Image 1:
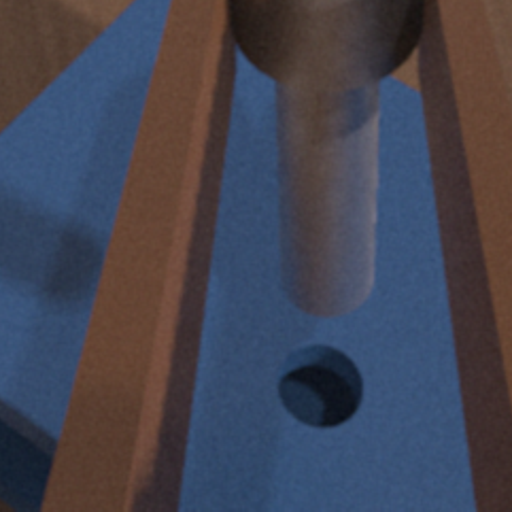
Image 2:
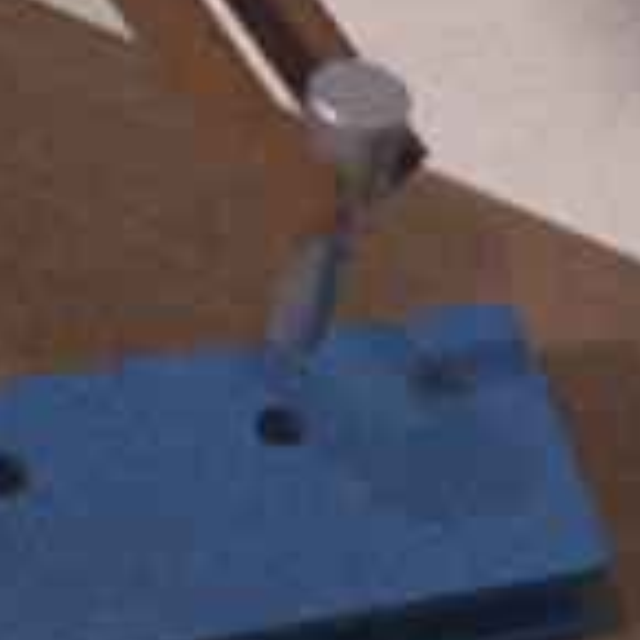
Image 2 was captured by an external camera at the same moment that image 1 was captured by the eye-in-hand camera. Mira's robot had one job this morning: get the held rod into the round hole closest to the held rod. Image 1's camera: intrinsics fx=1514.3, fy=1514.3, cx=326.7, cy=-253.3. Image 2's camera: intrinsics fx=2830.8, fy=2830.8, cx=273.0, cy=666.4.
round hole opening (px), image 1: (320, 385)
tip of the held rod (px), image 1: (327, 275)
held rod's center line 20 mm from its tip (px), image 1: (327, 167)
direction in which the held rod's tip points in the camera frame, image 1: [0.00, 0.80, 0.59]
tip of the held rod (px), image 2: (296, 336)
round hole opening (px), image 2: (281, 426)
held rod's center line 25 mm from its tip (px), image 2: (320, 247)
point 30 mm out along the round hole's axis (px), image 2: (288, 332)
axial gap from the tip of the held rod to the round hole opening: 26.2 mm
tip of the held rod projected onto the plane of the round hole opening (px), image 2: (290, 417)
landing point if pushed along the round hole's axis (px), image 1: (297, 386)

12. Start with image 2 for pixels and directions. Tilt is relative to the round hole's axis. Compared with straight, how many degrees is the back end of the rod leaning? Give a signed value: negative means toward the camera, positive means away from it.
+4°

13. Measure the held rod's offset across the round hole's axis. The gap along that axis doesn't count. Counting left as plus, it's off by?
-1.7 mm

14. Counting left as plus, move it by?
1.7 mm

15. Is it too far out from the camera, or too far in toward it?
Too far out from the camera, 2.5 mm.

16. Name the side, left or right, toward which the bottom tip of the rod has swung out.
left

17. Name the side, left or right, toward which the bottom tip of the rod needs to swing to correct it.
right
